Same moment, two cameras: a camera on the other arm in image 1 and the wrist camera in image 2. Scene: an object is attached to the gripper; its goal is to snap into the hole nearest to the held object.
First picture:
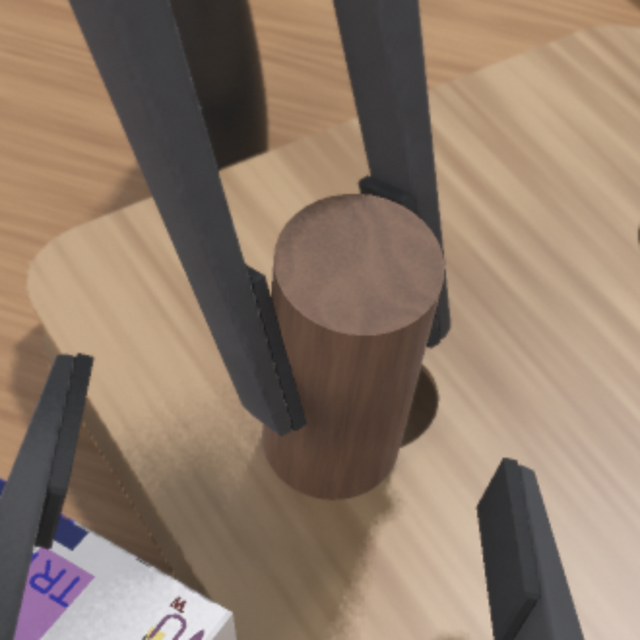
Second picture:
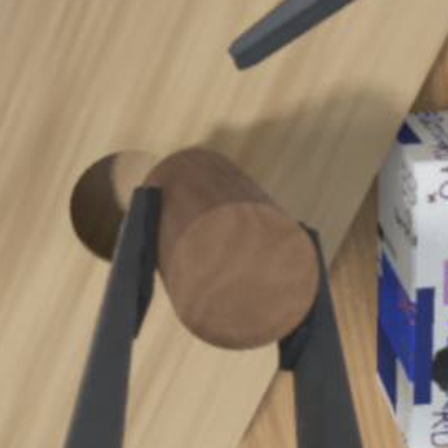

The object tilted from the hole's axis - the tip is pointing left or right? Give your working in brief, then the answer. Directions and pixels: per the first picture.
Tip at (331, 437)
30 mm back along its center line: (347, 335)
If it were straight, that would be at (328, 306)
The difference has a component of 19.1 px right
At about 7.28 px/mm, that's 19.1 / 7.28 = 2.6 mm
Its tail end leans asin(2.6 / 30) = 5° that way, so its tip points left
Answer: Left

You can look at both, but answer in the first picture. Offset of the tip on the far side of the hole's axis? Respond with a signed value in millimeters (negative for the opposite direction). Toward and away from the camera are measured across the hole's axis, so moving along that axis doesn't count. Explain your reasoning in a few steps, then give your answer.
The first picture: tip at (331, 437), hole at (367, 396)
The second picture: tip at (196, 207), hole at (133, 210)
Let g be the gap along the axis, d the offset away from the first picture's camera, and s the offset to the right in the first picture
s ≈ -5.7 mm
In the first picture it looks -6.4 mm out along the axis: 0.63 g + 0.78 d + 0.02 s = -6.4
In the second picture it looks 11.3 mm across the axis (right is positive): -0.81 d - 0.58 s = 11.3
Solving: g = 2.2 mm, d = -9.9 mm
Answer: -9.9

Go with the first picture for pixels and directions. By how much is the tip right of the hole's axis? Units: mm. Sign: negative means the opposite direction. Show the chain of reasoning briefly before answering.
Tip at (331, 437), hole at (367, 396)
Gap along the axis ≈ 2.1 mm
Pushed straight in, it lands at (331, 445)
Its miss has a component of 36.0 px left
Scale that way ≈ 6.28 px/mm
Offset = 36.0 / 6.28 = 5.7 mm
Answer: -5.7

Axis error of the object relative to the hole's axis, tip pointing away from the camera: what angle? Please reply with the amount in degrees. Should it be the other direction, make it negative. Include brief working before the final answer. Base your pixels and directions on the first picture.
If it were straight, the object would be seen about 37° from end-on
It's seen about 28° from end-on
Its tail end leans 37 - 28 = 9° closer to the camera, so its tip points farther from the camera
Answer: 9

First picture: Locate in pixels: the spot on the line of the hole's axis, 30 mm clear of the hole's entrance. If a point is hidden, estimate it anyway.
(369, 266)

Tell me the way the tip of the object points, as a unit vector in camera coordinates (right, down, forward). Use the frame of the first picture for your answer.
[-0.09, 0.47, 0.88]

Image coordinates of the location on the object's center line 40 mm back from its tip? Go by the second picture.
(234, 264)

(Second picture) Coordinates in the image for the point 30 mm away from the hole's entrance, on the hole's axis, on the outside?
(135, 281)

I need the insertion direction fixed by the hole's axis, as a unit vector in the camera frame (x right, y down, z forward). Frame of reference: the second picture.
[-0.13, -0.38, 0.92]

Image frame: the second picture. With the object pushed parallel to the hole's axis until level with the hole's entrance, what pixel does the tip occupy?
(195, 203)
